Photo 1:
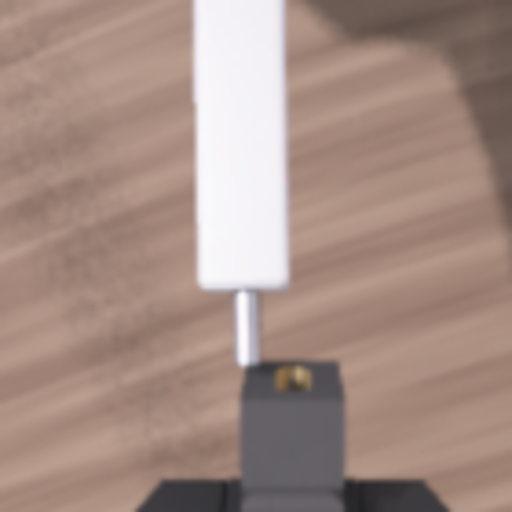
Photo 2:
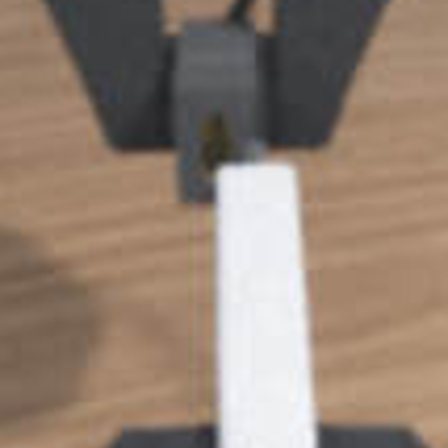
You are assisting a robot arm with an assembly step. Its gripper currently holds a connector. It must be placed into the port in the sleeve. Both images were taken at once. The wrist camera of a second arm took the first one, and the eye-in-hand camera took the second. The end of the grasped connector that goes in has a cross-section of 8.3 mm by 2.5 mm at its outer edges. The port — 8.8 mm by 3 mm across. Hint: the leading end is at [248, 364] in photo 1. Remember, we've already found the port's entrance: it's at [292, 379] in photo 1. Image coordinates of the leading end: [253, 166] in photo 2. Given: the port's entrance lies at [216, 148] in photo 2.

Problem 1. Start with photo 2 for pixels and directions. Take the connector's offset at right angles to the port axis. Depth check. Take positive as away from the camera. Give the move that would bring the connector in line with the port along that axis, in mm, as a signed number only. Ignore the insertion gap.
-1.8
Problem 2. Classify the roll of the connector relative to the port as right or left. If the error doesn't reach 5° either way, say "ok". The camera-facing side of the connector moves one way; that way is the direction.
ok
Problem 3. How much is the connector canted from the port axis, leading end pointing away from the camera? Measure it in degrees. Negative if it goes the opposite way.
-12
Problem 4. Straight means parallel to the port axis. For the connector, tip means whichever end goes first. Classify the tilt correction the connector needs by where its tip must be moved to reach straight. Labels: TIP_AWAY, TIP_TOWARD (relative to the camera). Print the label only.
TIP_AWAY
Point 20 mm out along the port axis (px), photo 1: [292, 162]
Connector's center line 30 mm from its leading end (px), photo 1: [242, 54]
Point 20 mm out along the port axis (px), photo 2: [212, 242]
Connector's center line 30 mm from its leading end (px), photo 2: [262, 370]
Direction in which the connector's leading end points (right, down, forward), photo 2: [-0.03, -0.84, 0.54]
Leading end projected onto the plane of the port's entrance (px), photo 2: [253, 162]
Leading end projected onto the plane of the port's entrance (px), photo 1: [248, 374]
